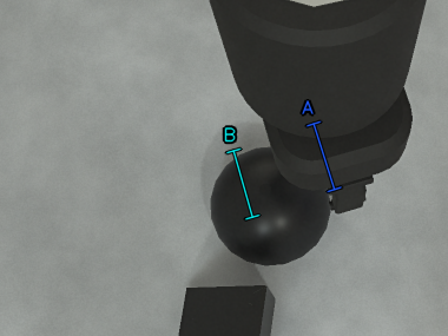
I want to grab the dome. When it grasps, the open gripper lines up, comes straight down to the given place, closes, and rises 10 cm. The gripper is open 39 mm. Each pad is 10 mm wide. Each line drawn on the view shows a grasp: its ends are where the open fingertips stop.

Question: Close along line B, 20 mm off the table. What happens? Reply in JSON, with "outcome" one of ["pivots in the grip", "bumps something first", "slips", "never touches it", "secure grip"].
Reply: {"outcome": "bumps something first"}
